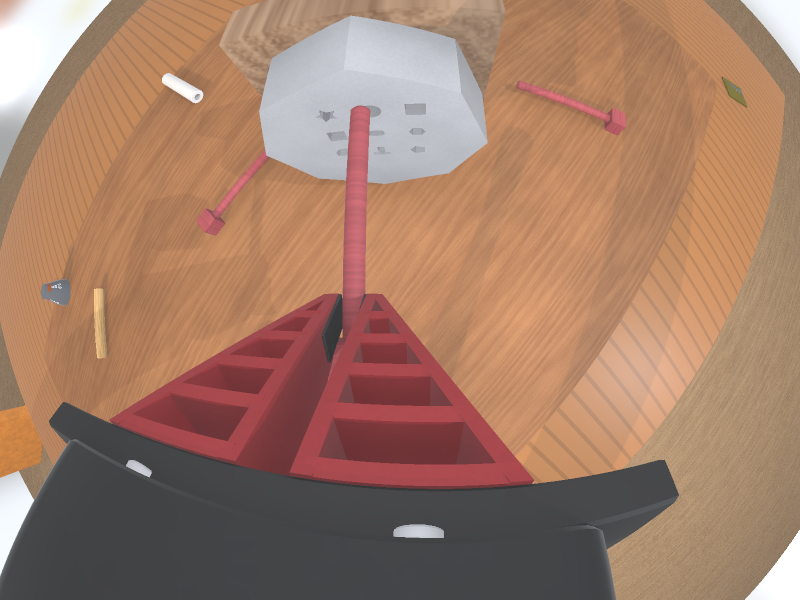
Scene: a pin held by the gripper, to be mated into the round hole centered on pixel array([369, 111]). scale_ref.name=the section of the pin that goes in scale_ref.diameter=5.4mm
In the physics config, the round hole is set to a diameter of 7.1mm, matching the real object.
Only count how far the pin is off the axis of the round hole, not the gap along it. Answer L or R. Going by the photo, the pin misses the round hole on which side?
L
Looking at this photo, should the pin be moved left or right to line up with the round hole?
It should be moved right.
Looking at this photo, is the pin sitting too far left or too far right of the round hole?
It's sitting too far left.
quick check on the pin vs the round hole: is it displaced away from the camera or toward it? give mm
toward the camera, 11.5 mm
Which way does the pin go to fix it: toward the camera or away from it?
Away from the camera, 11.5 mm.
